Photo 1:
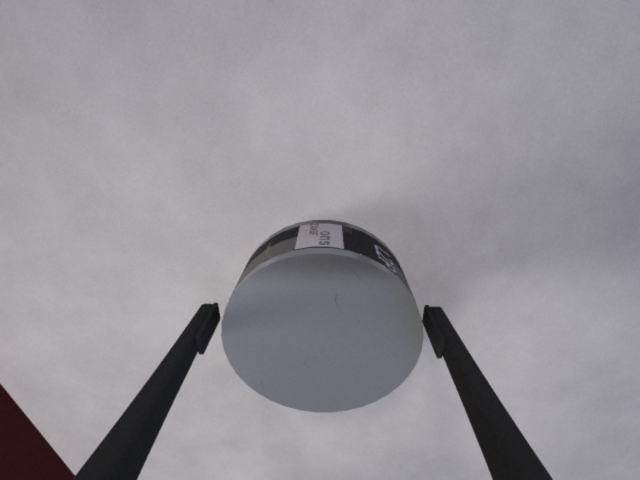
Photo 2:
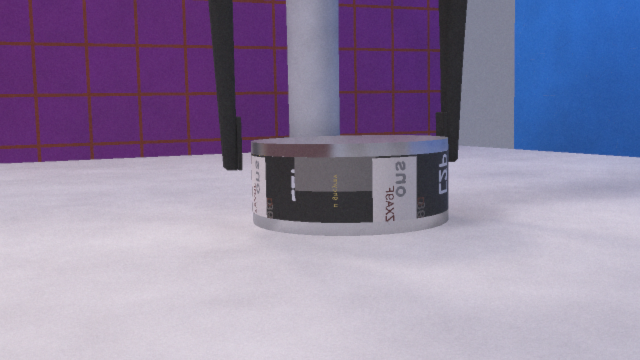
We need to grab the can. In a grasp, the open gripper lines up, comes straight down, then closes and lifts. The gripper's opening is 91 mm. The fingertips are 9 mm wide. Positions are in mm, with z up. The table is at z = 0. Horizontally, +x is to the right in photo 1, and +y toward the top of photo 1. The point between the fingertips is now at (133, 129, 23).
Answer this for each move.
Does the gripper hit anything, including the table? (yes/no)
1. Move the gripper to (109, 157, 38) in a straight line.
yes
